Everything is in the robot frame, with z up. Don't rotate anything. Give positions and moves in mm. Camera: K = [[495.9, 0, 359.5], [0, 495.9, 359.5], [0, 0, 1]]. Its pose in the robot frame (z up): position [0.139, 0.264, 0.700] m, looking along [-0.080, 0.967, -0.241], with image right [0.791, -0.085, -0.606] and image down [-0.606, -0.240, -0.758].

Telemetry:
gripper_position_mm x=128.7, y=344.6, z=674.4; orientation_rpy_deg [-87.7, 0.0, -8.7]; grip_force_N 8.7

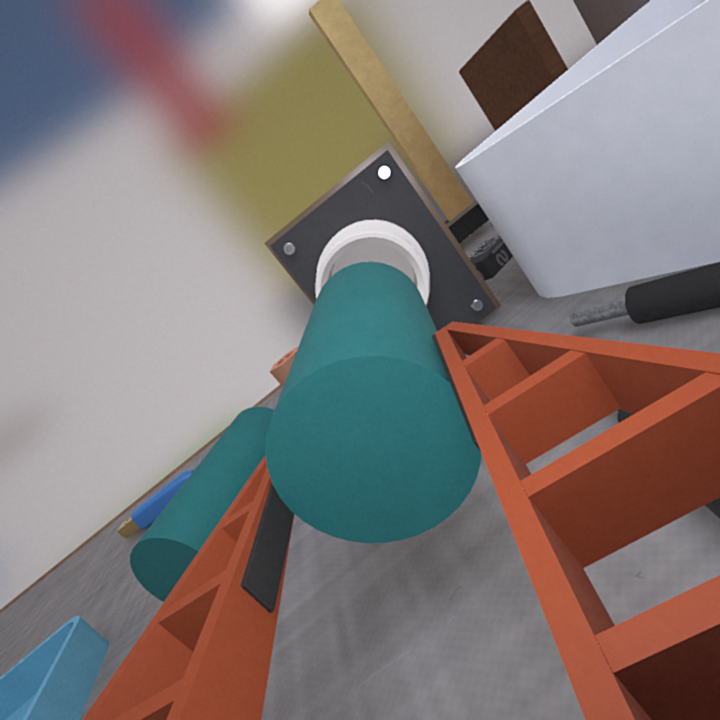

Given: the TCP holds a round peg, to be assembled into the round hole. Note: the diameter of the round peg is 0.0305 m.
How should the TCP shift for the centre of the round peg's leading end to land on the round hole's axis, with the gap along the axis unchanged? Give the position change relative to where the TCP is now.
x=1.0, y=-0.1, z=0.7
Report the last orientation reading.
[-87.7, 0.0, -8.7]
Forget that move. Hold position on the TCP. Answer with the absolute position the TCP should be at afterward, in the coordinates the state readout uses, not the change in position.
x=128.7, y=344.6, z=674.4
